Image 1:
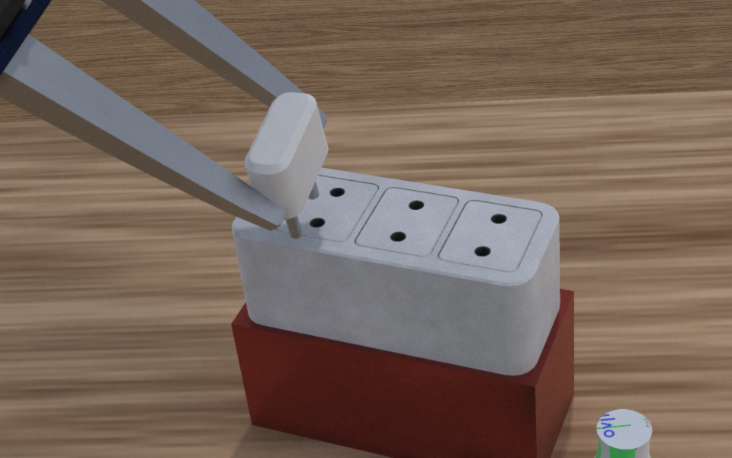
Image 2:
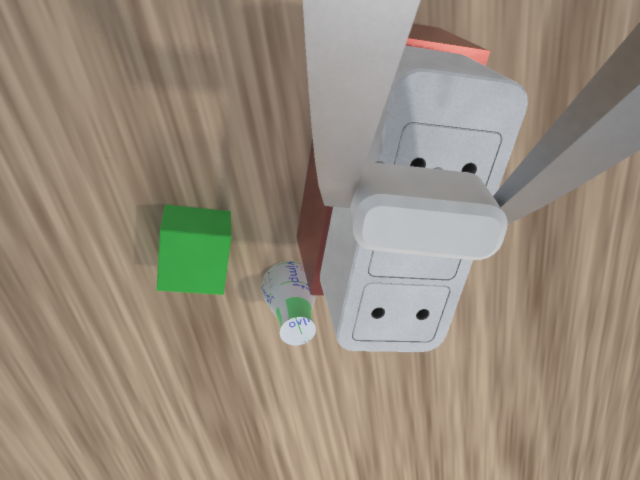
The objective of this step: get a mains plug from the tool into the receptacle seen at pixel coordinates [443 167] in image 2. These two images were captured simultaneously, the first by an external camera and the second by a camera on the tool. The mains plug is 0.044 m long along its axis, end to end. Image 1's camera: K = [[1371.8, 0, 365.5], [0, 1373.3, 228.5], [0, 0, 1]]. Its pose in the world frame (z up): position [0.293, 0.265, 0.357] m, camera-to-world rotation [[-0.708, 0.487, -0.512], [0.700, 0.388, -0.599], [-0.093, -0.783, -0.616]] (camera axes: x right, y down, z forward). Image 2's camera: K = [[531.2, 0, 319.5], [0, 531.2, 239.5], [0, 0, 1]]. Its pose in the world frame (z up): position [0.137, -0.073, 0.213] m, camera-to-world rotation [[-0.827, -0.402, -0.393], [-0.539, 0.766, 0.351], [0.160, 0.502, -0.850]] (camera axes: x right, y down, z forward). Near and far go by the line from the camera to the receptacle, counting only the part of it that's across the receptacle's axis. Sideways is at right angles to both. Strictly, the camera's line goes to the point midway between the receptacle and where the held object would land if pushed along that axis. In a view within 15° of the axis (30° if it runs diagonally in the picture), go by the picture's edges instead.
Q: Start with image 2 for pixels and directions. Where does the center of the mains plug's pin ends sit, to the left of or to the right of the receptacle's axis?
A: left

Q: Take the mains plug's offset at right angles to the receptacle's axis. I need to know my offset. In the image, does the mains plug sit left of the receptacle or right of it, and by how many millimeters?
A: Left of it, 9.2 mm

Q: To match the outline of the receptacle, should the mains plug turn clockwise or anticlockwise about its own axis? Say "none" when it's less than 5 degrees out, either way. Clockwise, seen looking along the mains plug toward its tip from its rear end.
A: none

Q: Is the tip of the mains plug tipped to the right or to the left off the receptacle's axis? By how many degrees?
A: right, 6 degrees

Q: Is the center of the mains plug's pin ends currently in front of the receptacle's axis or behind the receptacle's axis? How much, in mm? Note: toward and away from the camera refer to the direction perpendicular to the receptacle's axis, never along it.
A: in front, 12.9 mm

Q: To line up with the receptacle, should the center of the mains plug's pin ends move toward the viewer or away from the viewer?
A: away

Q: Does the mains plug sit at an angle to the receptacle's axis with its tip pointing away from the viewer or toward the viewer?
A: away

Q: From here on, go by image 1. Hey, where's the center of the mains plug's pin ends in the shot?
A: (305, 215)

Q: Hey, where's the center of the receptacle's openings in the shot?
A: (327, 207)

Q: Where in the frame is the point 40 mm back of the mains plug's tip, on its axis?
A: (281, 135)

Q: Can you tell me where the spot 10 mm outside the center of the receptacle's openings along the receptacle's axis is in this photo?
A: (324, 185)

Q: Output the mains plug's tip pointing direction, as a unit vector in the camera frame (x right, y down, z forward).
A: [0.17, 0.66, 0.73]

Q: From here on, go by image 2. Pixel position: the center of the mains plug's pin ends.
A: (408, 169)

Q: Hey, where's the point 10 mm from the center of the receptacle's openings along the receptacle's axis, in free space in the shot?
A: (454, 179)

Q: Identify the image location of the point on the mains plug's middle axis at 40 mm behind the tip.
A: (428, 225)

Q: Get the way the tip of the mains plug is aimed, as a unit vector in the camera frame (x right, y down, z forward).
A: [0.01, -0.47, 0.88]

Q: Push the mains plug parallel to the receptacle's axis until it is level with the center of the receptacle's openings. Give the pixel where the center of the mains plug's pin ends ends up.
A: (401, 160)

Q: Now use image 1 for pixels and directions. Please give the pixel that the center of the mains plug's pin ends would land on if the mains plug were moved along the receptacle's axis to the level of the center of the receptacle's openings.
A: (307, 232)

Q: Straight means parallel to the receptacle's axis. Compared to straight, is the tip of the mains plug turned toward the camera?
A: No

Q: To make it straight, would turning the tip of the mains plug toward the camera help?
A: Yes

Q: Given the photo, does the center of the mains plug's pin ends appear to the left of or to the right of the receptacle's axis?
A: left

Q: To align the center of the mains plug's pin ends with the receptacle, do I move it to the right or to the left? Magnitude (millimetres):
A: right, 8.4 mm

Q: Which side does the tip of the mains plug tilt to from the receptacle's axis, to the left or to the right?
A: right

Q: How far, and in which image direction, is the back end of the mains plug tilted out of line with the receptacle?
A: 5° to the left
